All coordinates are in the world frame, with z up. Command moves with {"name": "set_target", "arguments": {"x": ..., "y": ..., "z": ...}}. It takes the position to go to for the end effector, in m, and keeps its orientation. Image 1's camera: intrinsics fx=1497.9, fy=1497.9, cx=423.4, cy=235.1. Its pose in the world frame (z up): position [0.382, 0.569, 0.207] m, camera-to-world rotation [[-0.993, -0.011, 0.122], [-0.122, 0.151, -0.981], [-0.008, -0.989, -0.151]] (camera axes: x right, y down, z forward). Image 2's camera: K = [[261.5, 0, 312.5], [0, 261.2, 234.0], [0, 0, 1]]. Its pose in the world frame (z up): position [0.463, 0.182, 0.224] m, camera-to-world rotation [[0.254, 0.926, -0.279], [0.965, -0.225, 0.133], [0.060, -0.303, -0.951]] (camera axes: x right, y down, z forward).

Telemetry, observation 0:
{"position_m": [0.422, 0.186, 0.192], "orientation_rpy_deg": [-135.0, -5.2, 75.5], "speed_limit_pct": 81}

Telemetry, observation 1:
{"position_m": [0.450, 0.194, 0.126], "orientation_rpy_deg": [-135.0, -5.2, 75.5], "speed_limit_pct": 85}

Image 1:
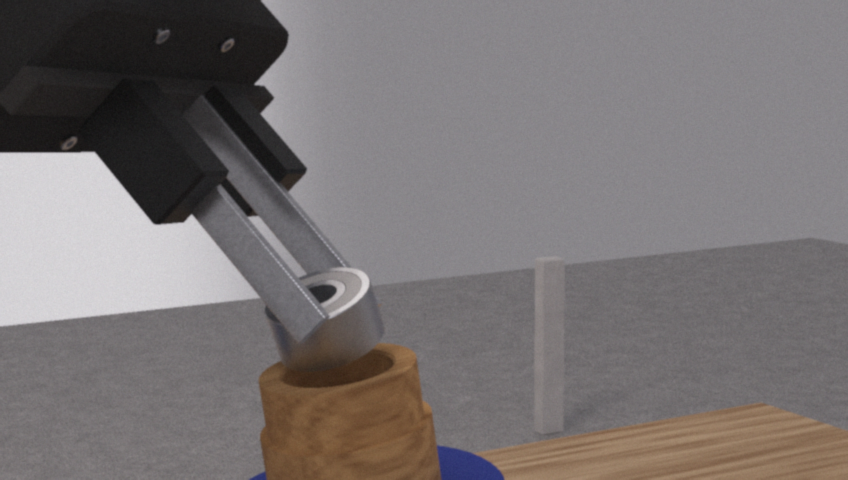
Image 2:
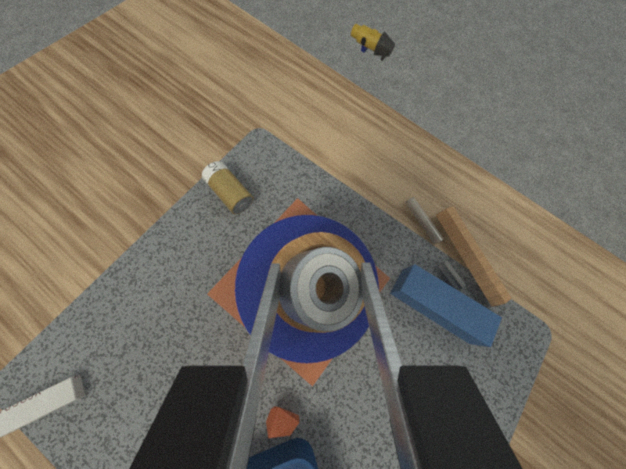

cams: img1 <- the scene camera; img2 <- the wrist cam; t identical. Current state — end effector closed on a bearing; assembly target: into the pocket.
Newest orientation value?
[-135.0, -5.2, 75.5]

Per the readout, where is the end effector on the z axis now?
0.126 m

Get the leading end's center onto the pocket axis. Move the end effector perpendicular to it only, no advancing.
{"name": "set_target", "arguments": {"x": 0.448, "y": 0.200, "z": 0.126}}
